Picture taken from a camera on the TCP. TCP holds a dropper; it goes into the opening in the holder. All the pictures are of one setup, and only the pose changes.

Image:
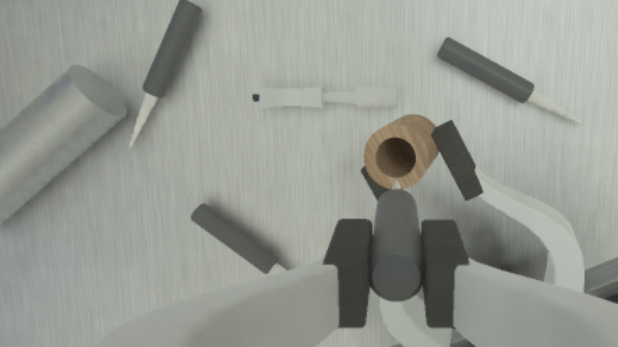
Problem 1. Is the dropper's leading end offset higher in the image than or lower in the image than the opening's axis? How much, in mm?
Lower, 8 mm
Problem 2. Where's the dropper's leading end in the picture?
(396, 182)
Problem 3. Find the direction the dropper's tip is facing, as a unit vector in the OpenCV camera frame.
[0.00, -0.26, 0.97]
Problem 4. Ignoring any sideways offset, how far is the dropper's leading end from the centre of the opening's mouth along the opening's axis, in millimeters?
1 mm

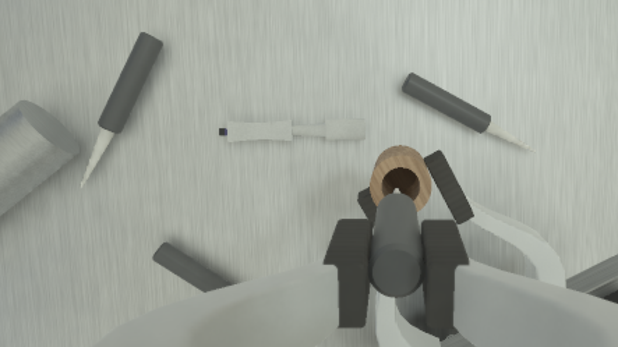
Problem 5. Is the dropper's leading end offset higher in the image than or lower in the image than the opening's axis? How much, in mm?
Higher, 1 mm
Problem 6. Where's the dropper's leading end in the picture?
(396, 189)
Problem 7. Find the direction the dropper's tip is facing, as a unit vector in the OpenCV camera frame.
[-0.01, -0.21, 0.98]
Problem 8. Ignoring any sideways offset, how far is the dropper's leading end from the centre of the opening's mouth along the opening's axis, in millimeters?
Unclear when looking along the axis: roughly 0 to 13 mm. A look from the side would help.

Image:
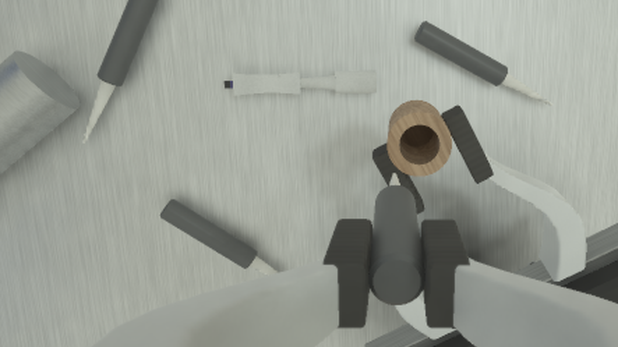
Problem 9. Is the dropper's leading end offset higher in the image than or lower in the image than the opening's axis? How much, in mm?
Lower, 9 mm
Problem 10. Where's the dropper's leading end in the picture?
(394, 174)
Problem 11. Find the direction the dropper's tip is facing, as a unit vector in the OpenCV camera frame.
[-0.02, -0.30, 0.95]
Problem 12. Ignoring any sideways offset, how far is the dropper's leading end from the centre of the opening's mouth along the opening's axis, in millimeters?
Unclear when looking along the axis: roughly 0 to 9 mm. A look from the side would help.

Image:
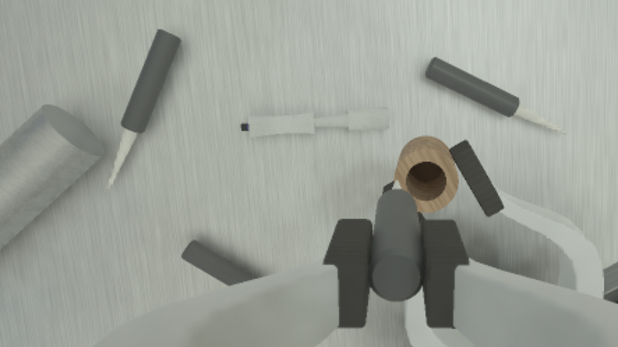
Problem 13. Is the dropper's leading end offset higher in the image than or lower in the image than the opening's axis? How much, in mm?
0 mm
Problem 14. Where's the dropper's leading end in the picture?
(396, 182)
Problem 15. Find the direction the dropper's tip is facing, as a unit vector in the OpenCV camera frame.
[0.00, -0.26, 0.97]
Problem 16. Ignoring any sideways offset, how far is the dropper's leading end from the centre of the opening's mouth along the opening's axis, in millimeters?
Unclear when looking along the axis: roughly 0 to 6 mm. A look from the side would help.
